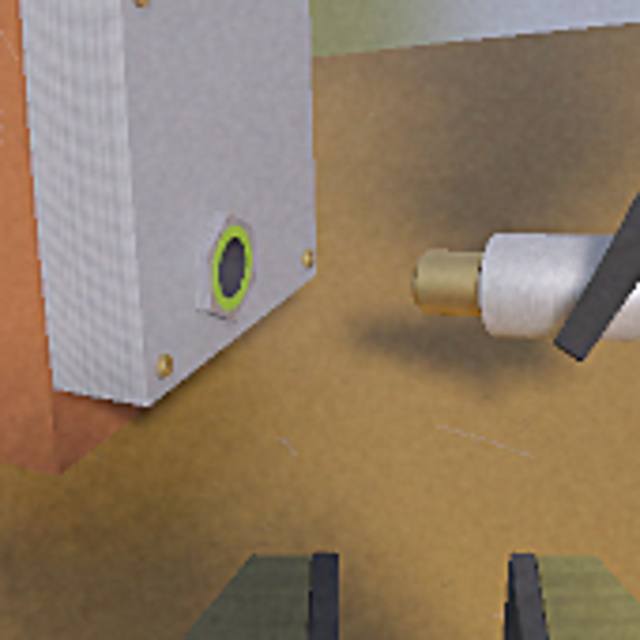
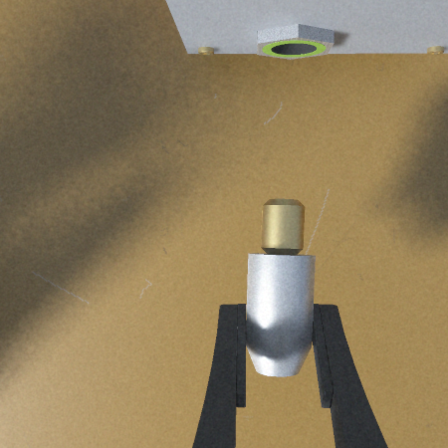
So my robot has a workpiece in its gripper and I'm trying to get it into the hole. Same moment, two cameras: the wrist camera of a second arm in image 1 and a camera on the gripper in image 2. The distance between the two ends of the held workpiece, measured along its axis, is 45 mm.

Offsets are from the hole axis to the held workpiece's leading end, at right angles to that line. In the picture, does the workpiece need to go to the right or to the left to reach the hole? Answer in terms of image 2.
It needs to go to the right.
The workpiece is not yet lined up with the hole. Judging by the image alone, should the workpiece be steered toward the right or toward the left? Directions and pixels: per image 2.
Toward the right
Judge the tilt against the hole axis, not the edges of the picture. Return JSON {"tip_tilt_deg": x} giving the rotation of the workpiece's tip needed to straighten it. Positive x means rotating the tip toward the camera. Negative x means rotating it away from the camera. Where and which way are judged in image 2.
{"tip_tilt_deg": 5}
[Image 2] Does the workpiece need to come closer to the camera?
No.
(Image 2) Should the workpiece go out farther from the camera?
Yes
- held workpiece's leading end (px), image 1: (419, 282)
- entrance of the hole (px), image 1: (232, 267)
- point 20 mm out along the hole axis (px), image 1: (332, 279)
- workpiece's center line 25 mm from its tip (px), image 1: (559, 286)
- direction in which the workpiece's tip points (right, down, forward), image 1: [-0.92, 0.01, 0.39]
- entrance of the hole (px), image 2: (293, 49)
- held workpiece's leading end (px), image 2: (283, 200)
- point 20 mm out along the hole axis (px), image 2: (292, 131)
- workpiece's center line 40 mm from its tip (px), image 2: (278, 353)
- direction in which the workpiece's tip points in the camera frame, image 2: [0.03, -1.00, -0.07]
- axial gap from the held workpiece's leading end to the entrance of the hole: 37.3 mm
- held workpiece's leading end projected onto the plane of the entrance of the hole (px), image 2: (285, 46)
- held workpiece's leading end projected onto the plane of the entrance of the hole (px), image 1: (226, 259)
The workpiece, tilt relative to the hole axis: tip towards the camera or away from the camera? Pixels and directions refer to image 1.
away
